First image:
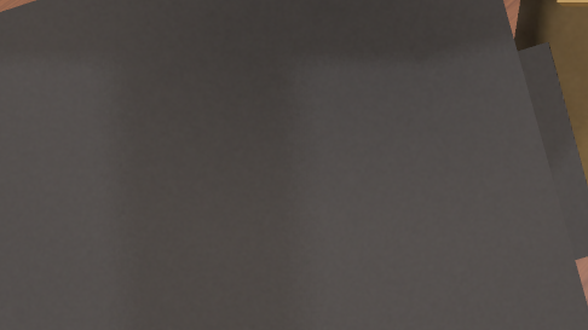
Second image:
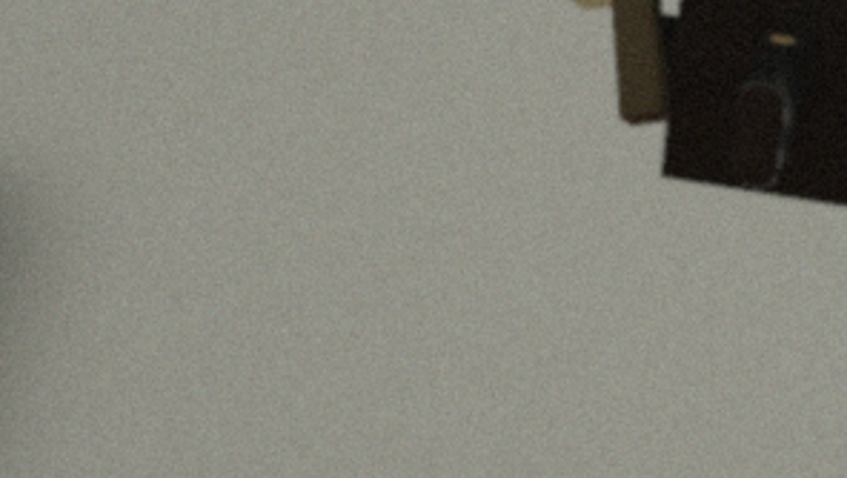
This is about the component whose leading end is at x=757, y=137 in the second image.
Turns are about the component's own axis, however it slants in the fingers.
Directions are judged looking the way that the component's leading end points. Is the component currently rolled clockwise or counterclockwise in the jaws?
Counterclockwise
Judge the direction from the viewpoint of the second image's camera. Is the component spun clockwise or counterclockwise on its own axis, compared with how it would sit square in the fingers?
Clockwise
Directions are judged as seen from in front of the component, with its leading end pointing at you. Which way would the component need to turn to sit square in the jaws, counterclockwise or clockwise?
Counterclockwise
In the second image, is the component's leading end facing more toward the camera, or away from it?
Toward
